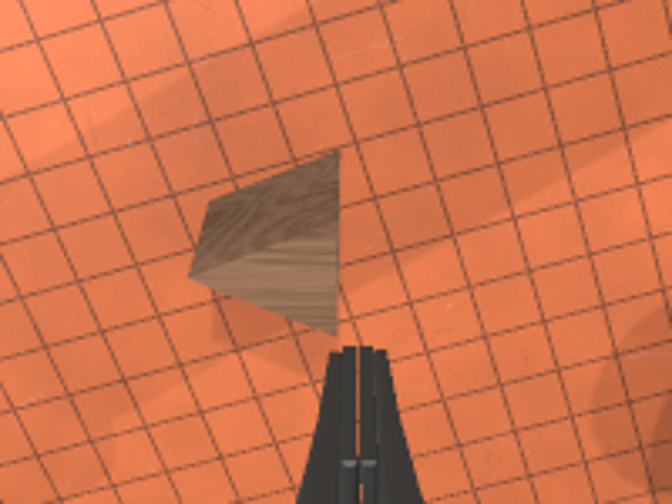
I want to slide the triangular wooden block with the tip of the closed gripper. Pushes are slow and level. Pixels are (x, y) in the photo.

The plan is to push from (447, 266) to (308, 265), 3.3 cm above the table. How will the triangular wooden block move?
It slides along with almost no turn.
